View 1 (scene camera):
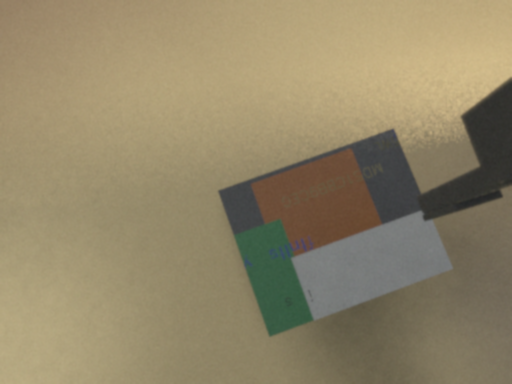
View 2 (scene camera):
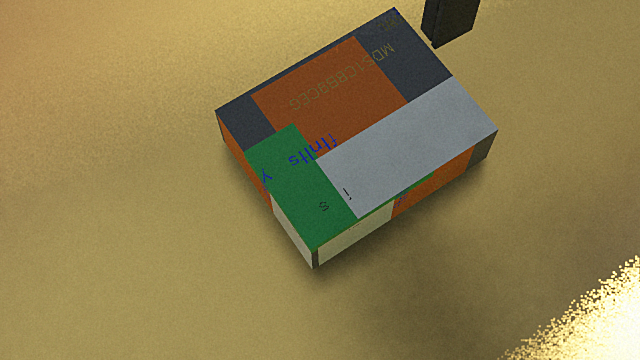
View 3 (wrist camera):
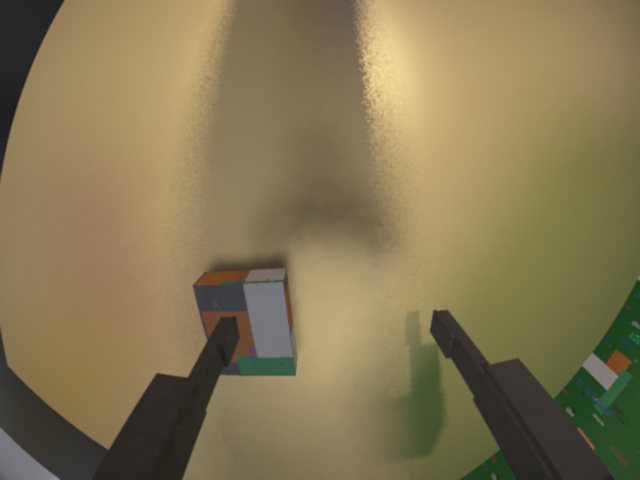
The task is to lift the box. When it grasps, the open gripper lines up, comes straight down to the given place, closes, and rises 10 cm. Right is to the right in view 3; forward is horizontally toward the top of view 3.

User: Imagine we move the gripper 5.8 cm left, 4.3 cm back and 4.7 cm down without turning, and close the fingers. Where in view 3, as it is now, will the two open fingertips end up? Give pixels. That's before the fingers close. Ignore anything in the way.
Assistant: (187, 337) and (318, 341)

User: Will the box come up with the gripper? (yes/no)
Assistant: yes

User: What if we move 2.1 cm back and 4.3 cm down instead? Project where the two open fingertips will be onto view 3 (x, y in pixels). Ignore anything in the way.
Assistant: (257, 319) and (404, 314)

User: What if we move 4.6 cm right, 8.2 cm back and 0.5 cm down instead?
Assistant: (326, 422) and (463, 405)

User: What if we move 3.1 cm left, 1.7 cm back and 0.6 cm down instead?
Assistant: (194, 343) and (369, 344)

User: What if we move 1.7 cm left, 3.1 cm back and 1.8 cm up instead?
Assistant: (209, 391) and (400, 390)

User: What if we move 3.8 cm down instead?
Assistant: (253, 294) and (410, 289)

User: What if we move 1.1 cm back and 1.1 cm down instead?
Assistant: (245, 332) and (421, 327)

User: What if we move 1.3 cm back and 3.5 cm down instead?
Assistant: (253, 313) and (409, 309)
